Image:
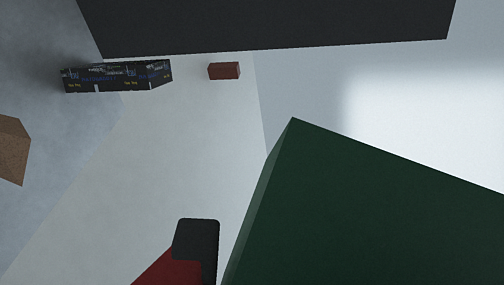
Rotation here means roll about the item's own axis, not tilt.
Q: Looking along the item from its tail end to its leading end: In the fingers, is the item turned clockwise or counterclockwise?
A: clockwise
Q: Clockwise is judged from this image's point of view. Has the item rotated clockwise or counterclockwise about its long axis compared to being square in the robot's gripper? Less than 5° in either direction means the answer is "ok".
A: clockwise
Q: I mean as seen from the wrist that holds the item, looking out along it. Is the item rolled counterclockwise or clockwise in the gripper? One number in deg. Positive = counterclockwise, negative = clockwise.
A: -17
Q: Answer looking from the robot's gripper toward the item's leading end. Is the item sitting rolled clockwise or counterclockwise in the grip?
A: clockwise
